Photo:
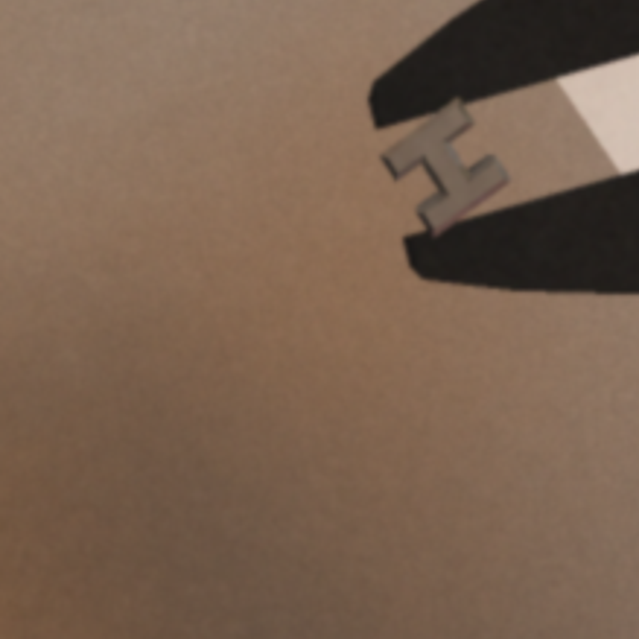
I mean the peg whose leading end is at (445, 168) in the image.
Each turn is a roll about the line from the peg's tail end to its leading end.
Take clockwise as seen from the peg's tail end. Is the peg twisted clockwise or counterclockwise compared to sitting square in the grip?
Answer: Clockwise
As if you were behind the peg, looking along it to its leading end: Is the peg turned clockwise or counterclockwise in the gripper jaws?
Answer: Clockwise
